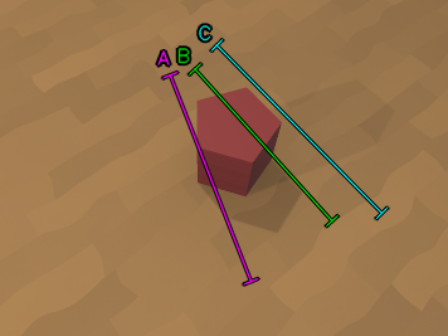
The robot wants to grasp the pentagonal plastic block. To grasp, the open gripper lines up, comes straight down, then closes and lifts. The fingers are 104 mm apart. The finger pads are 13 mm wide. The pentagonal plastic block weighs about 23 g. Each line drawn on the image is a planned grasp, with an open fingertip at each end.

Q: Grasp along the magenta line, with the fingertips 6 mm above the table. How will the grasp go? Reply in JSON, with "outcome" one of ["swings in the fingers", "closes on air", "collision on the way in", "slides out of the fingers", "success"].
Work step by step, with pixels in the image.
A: Open fingertips: (170, 75) and (251, 281)
Way in: clear.
The fingers overlap it by 25 mm from their tips.
Width at the pads: 29 mm
Once gripped, the pads press on it about 20° from head-on.
Weight: about 23 g
Center of mass: (232, 143), 12 mm horizontally from the middle of where it's gripped
The pads can hold that.
Answer: {"outcome": "success"}
